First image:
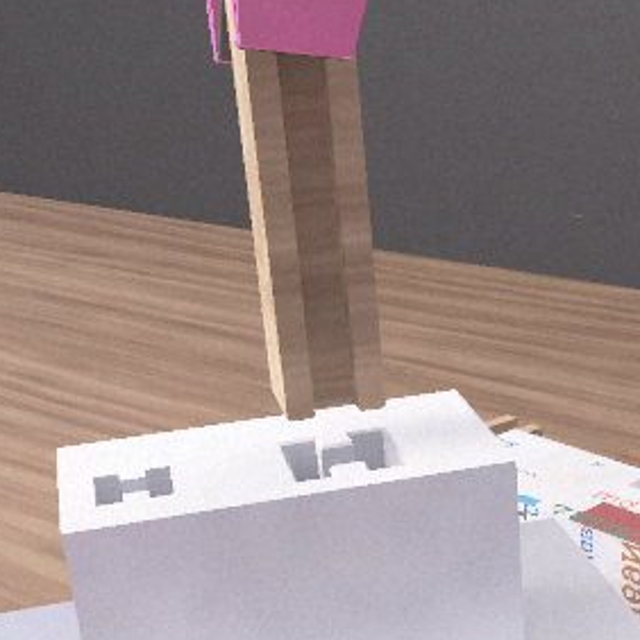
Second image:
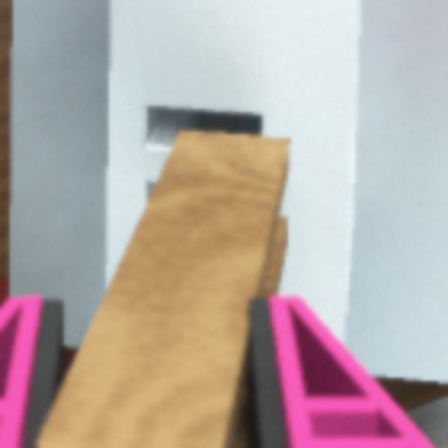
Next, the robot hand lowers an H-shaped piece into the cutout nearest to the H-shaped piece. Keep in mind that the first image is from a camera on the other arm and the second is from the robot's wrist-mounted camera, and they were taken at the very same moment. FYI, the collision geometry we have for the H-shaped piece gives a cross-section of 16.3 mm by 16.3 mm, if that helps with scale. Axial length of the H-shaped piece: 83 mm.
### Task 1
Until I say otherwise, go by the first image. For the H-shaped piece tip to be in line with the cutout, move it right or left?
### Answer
right
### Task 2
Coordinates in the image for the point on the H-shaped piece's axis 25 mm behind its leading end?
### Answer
(312, 254)
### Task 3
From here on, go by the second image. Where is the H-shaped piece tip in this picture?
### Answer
(233, 186)
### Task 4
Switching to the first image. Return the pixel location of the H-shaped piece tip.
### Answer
(328, 400)
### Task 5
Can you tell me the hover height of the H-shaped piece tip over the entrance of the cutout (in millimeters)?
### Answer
7.5
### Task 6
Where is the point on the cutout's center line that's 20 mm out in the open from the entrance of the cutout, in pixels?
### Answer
(330, 338)
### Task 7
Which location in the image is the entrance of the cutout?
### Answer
(341, 453)
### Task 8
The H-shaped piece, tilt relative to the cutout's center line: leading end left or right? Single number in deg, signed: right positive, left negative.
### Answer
0
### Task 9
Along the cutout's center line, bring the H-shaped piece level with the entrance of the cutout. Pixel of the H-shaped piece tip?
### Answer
(332, 441)
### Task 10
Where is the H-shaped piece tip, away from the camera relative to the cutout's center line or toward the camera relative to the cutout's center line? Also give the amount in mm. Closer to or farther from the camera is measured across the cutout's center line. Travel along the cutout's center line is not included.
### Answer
5.6 mm away
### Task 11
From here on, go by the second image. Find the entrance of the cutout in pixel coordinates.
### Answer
(202, 168)
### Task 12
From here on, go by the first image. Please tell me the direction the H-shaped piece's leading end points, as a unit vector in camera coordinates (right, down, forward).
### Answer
[0.04, 0.91, 0.41]
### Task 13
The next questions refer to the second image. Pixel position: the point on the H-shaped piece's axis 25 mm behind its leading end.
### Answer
(211, 260)
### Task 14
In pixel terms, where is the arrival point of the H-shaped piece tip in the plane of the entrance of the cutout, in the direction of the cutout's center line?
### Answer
(239, 168)
